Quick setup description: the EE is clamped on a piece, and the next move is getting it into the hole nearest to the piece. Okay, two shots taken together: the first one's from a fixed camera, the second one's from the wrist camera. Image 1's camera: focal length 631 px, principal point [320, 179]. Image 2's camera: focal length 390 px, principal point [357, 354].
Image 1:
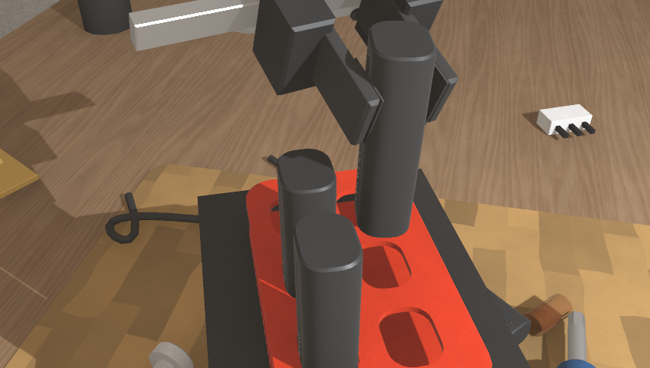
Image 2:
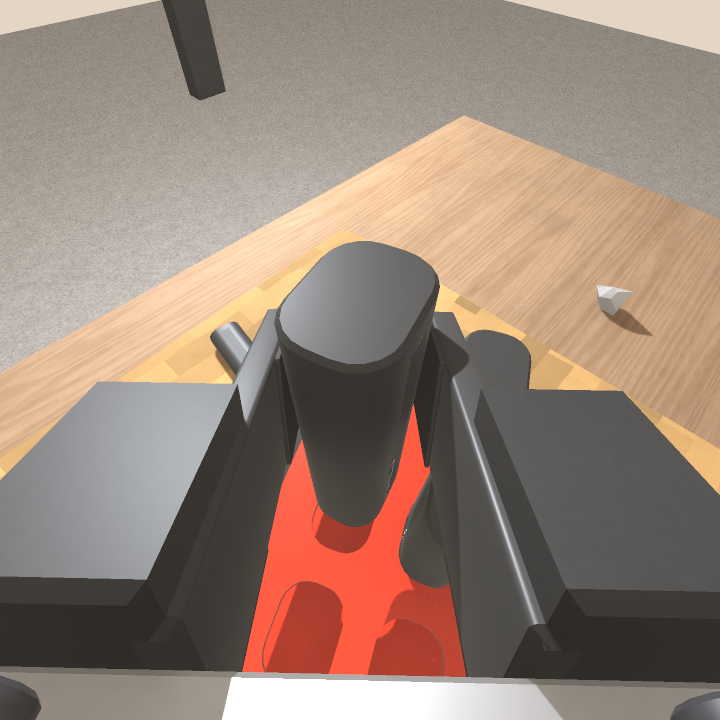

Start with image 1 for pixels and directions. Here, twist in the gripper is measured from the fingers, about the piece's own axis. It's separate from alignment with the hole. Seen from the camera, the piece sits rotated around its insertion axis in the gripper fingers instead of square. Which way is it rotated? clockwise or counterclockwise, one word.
clockwise

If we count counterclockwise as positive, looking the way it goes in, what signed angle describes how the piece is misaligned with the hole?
-9°

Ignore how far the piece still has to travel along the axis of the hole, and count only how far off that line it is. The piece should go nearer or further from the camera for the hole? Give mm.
Further, 2.9 mm.

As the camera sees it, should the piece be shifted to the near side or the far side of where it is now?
the far side

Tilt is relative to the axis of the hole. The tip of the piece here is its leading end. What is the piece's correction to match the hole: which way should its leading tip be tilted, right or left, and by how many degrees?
Right, 2 degrees

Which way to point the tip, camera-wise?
Toward the camera.

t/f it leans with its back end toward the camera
true

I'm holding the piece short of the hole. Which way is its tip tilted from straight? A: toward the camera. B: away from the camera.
B

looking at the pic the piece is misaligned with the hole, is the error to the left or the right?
to the left
